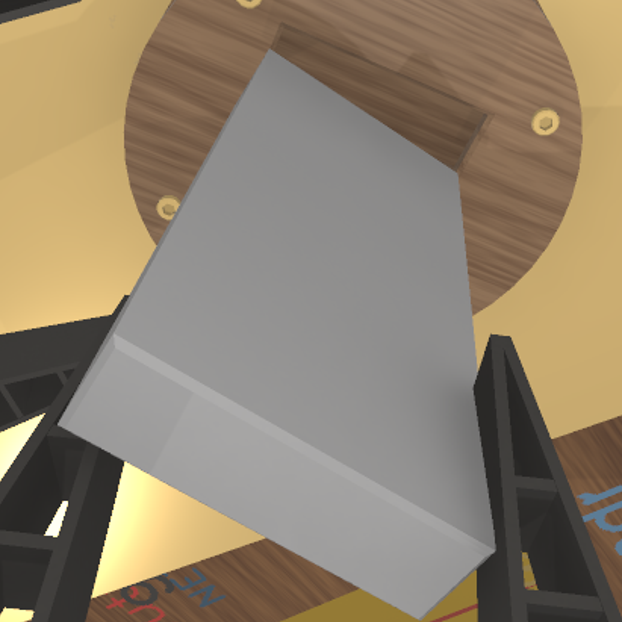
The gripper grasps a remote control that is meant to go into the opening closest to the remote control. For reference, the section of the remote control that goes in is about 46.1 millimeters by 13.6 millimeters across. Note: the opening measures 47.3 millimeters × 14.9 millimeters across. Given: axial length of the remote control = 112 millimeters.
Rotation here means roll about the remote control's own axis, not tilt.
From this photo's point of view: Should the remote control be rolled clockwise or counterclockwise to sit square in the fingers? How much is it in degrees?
Counterclockwise, 27°
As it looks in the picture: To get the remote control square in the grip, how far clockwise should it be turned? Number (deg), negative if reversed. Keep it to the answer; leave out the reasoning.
-27
